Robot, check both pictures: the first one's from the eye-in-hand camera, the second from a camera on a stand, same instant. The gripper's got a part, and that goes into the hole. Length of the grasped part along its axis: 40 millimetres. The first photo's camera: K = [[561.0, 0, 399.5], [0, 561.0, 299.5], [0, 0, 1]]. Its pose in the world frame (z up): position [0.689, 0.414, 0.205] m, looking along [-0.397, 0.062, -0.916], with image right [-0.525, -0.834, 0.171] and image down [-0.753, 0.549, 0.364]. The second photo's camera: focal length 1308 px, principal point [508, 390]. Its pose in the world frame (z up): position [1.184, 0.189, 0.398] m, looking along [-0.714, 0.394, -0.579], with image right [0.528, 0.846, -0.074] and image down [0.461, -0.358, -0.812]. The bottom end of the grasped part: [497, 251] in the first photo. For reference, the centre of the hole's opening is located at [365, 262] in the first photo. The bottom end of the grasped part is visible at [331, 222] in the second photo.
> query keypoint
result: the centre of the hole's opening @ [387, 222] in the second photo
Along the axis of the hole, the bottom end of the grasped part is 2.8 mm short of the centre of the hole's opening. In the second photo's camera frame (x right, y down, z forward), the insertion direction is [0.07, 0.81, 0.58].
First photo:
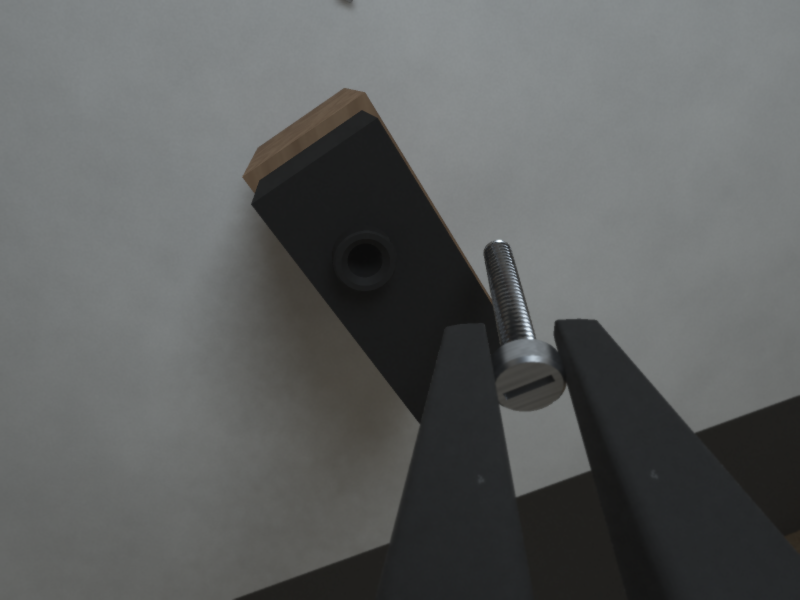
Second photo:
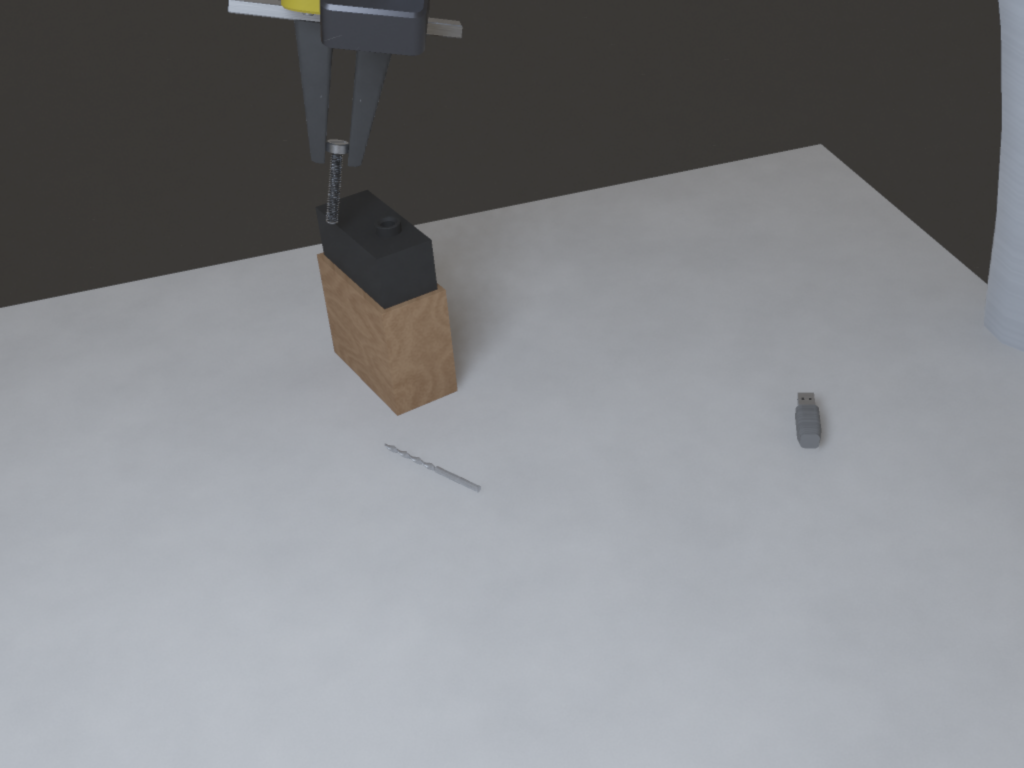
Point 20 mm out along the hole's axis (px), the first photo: [379, 297]
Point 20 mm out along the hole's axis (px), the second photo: [382, 185]
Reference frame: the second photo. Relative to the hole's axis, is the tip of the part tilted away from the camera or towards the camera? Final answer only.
Towards
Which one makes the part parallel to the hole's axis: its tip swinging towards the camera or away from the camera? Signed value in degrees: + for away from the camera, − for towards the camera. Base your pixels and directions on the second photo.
12
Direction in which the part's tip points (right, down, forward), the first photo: [0.03, -0.58, 0.82]
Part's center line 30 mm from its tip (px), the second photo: [336, 162]
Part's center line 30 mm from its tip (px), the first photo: [518, 344]
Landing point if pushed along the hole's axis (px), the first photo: [492, 247]
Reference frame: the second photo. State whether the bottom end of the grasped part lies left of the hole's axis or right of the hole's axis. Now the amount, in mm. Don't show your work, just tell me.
Left, 27 mm
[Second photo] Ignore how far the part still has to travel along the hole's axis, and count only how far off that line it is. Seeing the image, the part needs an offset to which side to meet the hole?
The right
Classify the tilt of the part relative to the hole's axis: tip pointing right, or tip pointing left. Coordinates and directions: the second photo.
Left
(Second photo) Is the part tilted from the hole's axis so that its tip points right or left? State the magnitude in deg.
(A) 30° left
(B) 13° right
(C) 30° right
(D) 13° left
D
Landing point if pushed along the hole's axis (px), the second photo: [332, 227]
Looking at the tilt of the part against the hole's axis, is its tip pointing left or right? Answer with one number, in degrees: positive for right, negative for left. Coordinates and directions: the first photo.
11
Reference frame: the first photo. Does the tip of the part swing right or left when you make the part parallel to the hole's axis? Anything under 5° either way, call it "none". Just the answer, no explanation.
Left
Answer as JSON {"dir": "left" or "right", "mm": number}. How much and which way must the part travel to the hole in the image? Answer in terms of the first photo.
{"dir": "left", "mm": 27}
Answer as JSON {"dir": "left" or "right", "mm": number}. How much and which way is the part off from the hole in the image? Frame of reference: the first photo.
{"dir": "right", "mm": 27}
